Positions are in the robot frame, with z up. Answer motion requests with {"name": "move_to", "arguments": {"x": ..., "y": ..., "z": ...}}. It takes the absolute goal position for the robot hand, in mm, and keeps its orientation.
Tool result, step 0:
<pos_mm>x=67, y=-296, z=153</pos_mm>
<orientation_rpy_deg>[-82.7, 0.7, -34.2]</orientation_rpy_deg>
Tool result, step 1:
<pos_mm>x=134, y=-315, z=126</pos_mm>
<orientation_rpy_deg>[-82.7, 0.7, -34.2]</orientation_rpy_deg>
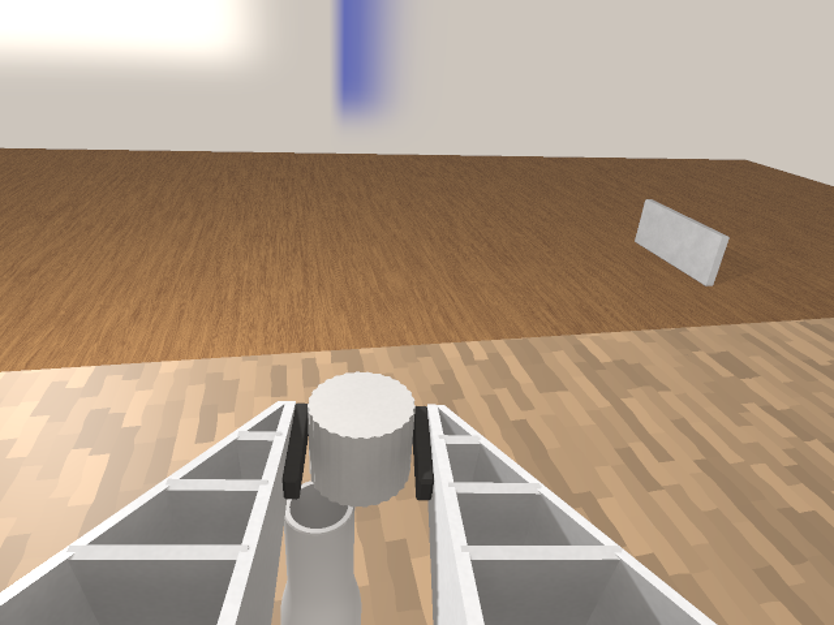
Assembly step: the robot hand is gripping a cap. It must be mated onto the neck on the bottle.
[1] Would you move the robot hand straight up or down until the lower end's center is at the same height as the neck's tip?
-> {"name": "move_to", "arguments": {"x": 134, "y": -315, "z": 118}}

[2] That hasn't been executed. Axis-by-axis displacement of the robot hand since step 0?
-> x=67, y=-19, z=-27
